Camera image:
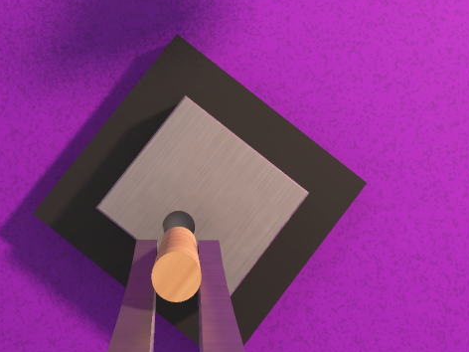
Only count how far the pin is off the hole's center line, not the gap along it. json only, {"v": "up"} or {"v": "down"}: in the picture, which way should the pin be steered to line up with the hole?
{"v": "up"}
